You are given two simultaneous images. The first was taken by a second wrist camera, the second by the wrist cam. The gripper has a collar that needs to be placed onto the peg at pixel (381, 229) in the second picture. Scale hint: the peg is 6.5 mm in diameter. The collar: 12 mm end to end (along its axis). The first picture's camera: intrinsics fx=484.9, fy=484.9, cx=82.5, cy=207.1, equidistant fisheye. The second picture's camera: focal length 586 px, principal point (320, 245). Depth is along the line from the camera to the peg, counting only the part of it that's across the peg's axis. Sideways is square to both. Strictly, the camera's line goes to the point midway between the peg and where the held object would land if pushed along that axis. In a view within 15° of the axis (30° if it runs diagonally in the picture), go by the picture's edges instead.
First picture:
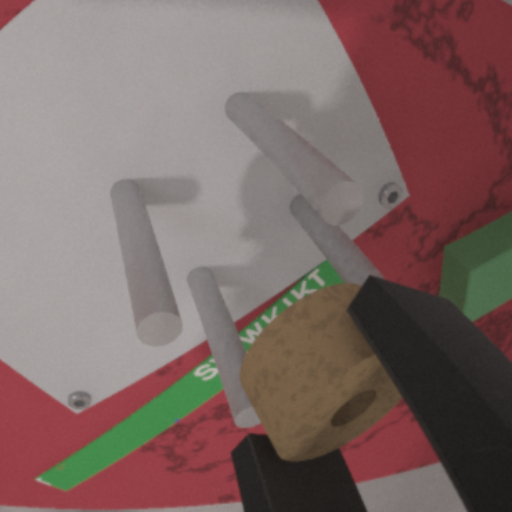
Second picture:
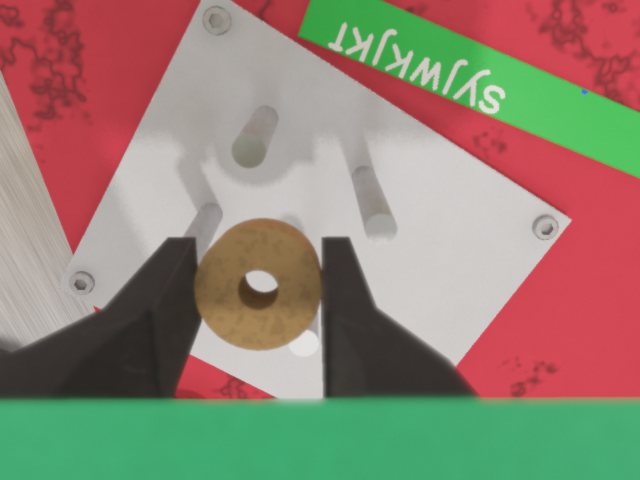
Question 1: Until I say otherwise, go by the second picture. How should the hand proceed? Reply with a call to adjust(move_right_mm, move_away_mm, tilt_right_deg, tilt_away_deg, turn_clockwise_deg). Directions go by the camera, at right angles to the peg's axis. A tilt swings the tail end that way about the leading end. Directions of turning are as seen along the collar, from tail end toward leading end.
adjust(23.0, -5.7, 0, 10, 0)
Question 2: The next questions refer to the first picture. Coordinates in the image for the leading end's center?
(309, 344)
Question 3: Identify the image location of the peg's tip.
(252, 416)
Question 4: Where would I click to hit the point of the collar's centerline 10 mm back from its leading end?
(346, 398)
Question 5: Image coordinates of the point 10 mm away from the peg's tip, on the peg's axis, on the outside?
(268, 462)
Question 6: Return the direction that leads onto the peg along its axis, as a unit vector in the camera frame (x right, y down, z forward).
[-0.04, -0.47, 0.88]
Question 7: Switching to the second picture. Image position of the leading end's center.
(264, 274)
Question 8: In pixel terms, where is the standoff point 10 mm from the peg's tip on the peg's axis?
(387, 247)
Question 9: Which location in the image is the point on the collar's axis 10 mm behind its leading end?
(259, 287)
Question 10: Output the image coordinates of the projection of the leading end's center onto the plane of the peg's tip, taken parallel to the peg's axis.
(266, 261)
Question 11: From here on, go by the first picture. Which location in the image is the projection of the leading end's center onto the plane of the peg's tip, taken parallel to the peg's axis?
(293, 315)
